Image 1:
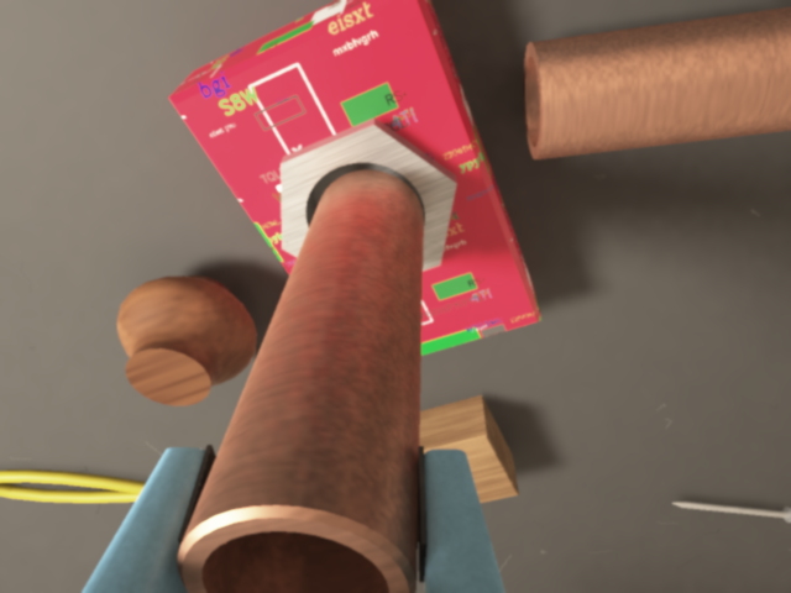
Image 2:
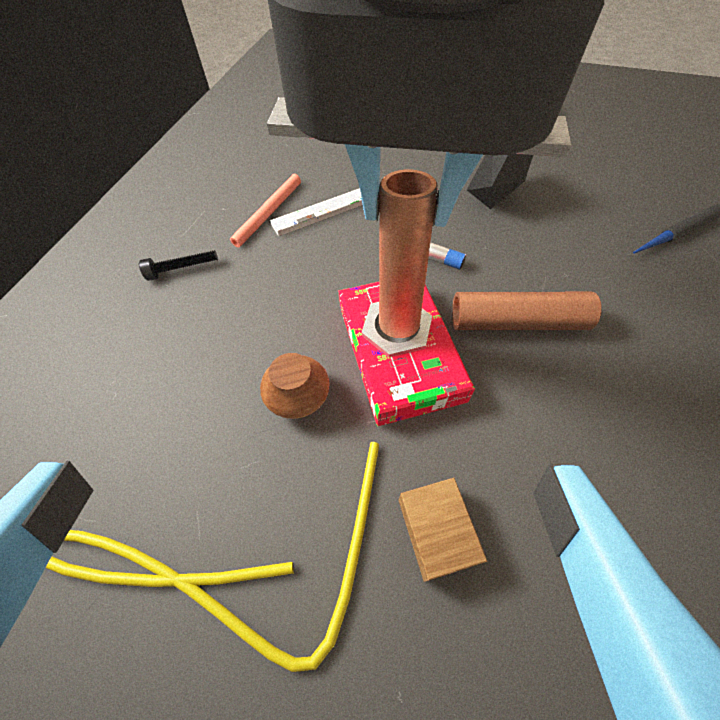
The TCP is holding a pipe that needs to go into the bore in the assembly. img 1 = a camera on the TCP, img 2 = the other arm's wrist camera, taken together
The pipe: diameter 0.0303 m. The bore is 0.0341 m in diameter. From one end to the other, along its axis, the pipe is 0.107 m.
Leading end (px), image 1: [370, 221]
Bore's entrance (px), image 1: [365, 217]
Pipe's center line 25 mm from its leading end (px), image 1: [361, 264]
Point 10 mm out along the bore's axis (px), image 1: [363, 236]
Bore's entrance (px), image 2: [397, 323]
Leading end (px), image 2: [399, 322]
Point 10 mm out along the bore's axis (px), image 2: [398, 315]
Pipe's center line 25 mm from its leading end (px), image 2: [401, 297]
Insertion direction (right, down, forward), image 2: [0.02, 0.51, 0.86]
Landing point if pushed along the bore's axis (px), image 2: [399, 324]
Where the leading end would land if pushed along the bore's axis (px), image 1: [370, 217]

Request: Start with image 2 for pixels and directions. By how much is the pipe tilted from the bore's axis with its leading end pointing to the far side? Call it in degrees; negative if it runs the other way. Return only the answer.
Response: -6

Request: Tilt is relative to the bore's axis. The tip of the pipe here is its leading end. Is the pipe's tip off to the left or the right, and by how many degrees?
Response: The right, 2°

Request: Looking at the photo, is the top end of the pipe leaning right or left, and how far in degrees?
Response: Left, 2°

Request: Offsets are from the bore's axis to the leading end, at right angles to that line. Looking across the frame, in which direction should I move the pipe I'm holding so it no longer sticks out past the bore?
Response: To the left.
